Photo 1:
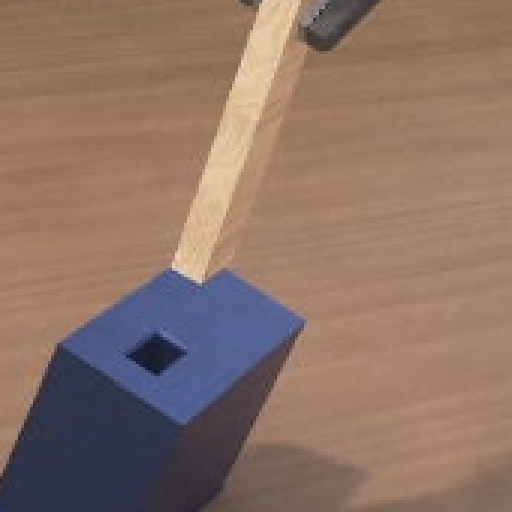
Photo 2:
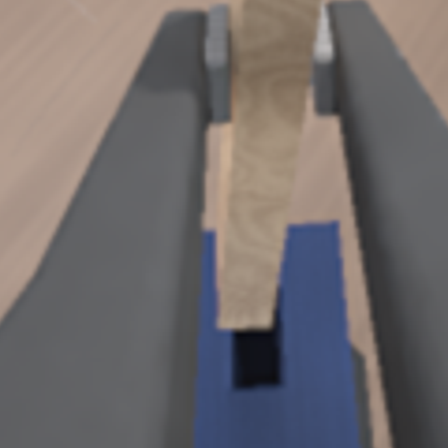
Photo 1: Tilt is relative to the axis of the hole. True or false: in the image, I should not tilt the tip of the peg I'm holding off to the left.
False
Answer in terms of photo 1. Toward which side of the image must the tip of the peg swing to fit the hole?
Left
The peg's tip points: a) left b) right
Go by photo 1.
b
